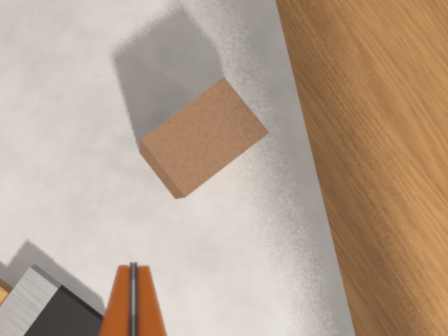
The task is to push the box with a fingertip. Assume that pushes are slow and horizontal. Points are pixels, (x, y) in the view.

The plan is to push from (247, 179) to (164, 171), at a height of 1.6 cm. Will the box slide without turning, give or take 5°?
No
